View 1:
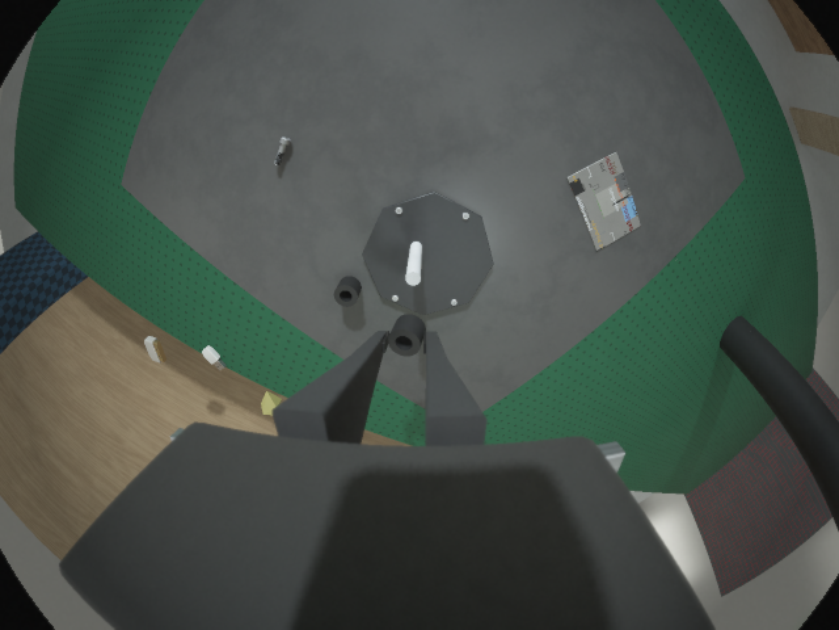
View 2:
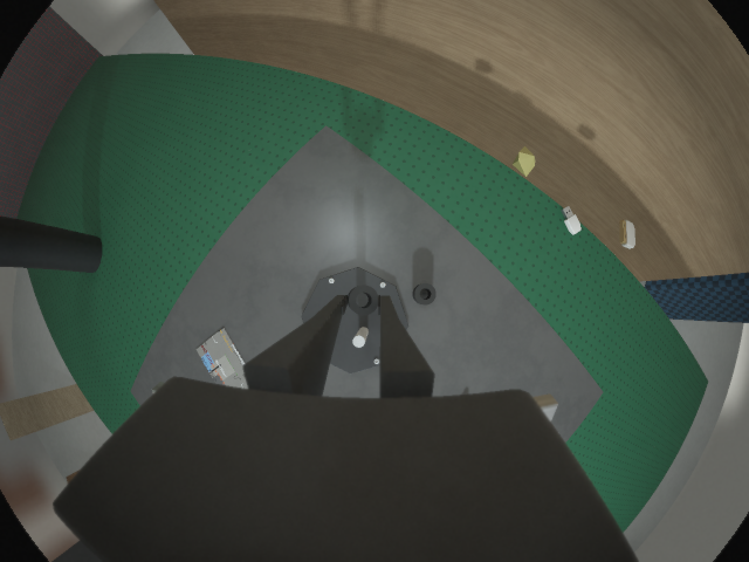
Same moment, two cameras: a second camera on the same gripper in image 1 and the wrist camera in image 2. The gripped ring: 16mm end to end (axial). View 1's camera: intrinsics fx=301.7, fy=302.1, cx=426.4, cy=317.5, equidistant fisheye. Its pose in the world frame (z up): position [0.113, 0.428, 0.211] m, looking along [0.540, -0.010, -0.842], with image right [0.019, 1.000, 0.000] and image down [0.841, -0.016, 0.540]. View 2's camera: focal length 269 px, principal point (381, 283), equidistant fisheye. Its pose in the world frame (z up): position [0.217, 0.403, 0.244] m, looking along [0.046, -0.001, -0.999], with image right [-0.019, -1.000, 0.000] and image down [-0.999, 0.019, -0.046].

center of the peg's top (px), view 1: (413, 278)
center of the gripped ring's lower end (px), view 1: (410, 327)
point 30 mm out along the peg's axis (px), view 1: (410, 305)
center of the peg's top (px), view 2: (358, 341)
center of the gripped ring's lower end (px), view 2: (361, 299)
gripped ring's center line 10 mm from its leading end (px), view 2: (362, 300)
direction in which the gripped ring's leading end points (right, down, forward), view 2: [-0.19, 0.04, 0.98]
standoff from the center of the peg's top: 5.1 mm
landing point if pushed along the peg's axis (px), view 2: (361, 299)
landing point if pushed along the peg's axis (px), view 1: (410, 322)

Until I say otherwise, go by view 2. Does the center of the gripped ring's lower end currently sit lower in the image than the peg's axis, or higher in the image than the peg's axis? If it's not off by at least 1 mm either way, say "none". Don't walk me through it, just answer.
higher

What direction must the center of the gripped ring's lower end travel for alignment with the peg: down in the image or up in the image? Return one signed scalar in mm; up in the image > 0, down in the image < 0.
-29.3

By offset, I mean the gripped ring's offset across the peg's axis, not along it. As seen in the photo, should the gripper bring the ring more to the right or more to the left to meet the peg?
It should bring it more to the left.

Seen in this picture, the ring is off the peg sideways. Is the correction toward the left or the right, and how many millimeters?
Toward the left, 2.0 mm

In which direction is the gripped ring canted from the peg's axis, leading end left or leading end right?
left

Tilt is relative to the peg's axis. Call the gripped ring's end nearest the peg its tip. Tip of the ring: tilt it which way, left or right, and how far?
11° to the right

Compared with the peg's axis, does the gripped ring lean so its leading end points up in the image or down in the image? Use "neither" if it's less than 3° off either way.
neither

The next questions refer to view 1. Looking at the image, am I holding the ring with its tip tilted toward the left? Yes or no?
No

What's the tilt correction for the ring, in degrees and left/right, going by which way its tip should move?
11° left
